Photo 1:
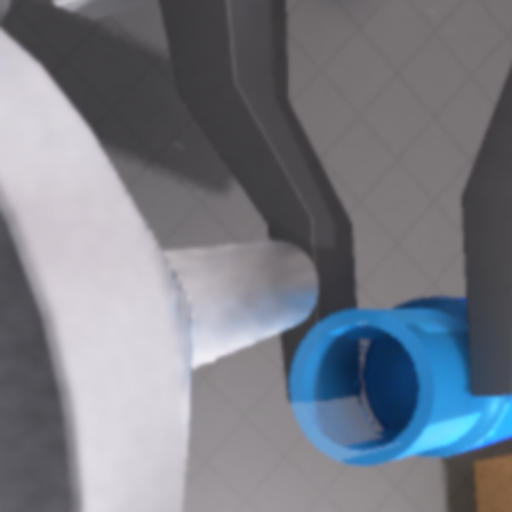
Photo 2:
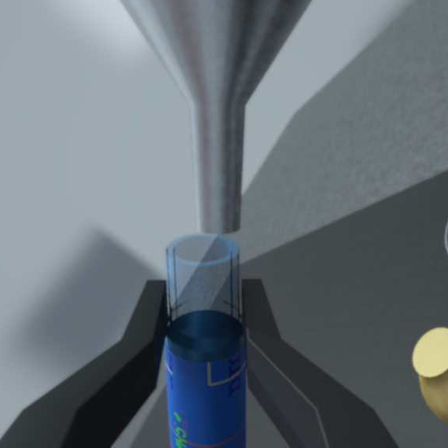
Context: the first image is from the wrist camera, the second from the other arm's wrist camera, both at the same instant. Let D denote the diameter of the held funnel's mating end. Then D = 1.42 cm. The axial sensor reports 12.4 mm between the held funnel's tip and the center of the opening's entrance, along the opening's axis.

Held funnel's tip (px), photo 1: (279, 284)
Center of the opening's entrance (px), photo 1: (359, 387)
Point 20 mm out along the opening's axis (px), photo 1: (289, 397)
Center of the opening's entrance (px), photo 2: (202, 248)
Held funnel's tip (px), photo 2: (217, 228)
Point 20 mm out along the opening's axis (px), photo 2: (200, 183)
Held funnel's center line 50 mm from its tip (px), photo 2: (216, 26)
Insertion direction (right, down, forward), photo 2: [0.02, 0.97, 0.25]
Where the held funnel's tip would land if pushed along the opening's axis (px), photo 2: (218, 272)
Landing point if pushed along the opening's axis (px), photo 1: (322, 286)
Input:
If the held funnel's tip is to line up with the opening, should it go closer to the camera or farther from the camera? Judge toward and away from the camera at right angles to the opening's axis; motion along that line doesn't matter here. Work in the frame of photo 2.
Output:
Farther
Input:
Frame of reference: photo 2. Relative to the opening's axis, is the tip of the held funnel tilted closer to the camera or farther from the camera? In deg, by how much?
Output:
Closer, 8°
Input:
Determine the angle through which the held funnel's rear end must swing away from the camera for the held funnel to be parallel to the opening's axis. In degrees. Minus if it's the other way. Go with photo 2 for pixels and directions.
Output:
-8
